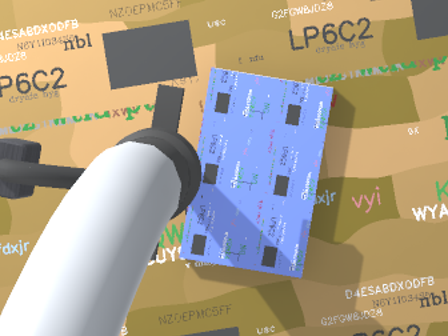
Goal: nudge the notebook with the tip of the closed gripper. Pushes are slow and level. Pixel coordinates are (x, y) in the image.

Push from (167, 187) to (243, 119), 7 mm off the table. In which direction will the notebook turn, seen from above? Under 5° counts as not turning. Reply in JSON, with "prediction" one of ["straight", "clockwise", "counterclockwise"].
{"prediction": "clockwise"}
